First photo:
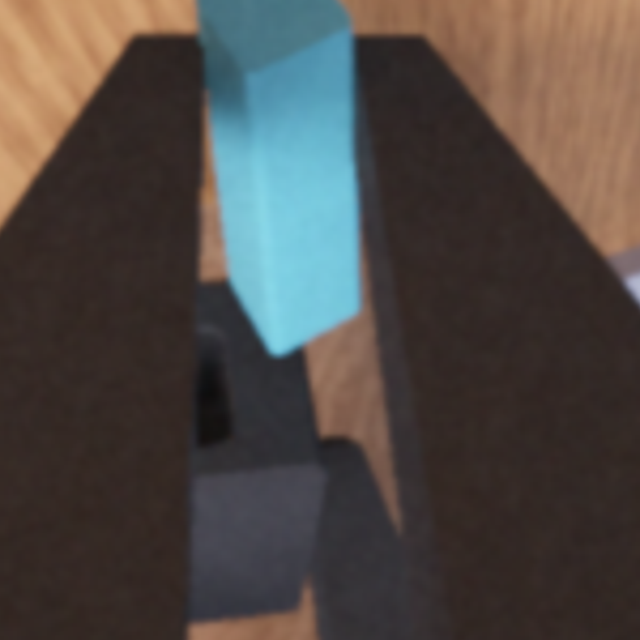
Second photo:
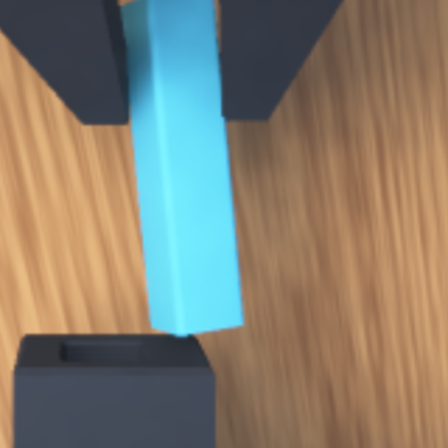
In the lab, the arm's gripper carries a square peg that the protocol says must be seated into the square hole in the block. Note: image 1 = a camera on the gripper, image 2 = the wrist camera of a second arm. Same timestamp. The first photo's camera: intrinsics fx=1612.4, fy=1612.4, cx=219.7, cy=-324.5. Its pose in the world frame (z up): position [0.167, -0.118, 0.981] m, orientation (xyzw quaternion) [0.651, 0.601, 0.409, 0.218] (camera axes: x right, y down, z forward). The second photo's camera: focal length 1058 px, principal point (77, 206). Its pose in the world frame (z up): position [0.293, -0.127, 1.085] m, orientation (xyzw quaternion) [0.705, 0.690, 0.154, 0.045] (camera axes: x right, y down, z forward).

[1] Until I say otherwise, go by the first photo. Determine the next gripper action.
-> Swing the square peg's tail end 6.2 degrees right, pivoting on its tip. Twist it 20.3 degrees clockwise, as seen from its tail end. Shift the square peg 12.9 mm left and 12.0 mm toward the camera. Then push it straight in.
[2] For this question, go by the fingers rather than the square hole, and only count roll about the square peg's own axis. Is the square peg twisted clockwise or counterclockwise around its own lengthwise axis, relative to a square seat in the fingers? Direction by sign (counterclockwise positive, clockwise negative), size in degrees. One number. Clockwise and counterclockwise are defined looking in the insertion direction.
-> +28.1
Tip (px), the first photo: (294, 290)
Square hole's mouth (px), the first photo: (172, 388)
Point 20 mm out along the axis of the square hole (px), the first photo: (175, 304)
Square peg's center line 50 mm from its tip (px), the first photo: (273, 24)
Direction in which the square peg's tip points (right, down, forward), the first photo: [0.07, 0.76, 0.64]
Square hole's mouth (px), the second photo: (103, 351)
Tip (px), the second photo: (196, 325)
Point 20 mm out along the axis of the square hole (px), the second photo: (104, 222)
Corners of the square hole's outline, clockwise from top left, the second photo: (63, 341), (142, 341), (147, 361), (62, 361)
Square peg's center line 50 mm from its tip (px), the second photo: (167, 17)
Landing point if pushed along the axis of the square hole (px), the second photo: (196, 337)
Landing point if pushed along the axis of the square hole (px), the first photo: (293, 298)
